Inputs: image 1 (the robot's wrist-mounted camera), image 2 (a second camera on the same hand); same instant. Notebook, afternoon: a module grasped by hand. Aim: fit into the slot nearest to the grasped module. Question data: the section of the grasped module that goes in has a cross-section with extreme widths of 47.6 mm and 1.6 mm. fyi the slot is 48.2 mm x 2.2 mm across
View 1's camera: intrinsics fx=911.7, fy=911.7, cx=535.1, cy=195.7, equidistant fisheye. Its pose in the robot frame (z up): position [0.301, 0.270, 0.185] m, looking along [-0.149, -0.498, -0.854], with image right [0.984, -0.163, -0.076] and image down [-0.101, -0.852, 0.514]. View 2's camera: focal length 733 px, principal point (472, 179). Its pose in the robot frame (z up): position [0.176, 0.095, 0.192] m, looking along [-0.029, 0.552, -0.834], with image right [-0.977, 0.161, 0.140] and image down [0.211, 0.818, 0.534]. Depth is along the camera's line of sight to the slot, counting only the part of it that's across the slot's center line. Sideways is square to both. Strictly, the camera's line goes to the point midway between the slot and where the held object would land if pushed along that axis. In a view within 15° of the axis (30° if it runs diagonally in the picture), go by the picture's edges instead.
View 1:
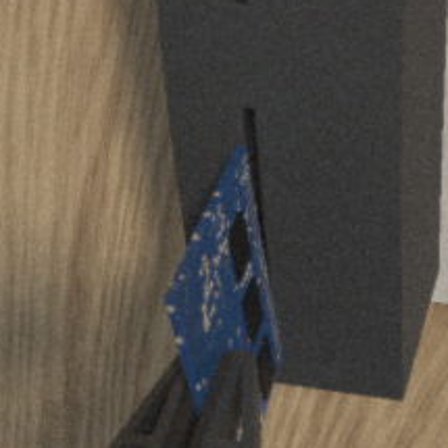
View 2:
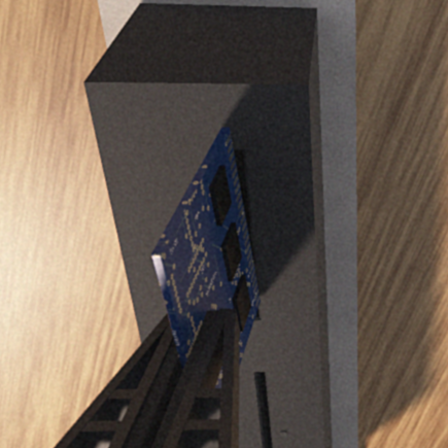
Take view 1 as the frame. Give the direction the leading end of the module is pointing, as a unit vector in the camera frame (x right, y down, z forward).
[-0.03, -0.53, 0.85]
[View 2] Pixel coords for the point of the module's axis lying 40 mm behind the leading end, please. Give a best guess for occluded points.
(190, 347)
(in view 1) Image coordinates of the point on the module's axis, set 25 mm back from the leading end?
(230, 342)
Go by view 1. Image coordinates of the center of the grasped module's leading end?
(260, 256)
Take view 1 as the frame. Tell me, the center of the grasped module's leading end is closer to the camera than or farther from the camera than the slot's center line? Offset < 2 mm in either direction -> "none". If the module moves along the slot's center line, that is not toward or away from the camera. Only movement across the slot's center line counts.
Farther
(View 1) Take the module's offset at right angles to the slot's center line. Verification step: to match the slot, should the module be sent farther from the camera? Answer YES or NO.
NO
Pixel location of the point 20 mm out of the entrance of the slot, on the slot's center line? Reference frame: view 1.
(219, 290)
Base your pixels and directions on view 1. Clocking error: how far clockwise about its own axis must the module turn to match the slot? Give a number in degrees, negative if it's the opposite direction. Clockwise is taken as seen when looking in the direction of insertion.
4
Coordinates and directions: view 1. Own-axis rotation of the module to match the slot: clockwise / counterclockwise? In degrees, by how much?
Clockwise, 4°
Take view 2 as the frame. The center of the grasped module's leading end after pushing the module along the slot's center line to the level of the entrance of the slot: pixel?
(242, 218)
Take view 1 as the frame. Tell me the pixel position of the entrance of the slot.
(257, 226)
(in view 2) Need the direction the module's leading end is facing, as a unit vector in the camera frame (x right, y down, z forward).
[-0.03, -0.53, 0.85]
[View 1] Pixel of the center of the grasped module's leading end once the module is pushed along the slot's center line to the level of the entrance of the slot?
(261, 254)
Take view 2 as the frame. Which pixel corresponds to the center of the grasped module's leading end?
(242, 220)
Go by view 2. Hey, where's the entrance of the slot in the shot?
(246, 241)
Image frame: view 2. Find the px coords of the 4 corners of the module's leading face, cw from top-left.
(222, 128), (229, 128), (260, 298), (253, 299)
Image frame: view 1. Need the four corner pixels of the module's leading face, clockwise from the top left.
(237, 147), (246, 147), (282, 349), (275, 349)
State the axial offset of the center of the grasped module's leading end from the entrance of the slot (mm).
1 mm
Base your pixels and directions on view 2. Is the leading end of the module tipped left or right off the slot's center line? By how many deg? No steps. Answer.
Right, 6°
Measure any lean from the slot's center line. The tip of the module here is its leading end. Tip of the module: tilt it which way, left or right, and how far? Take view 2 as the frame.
6° to the left
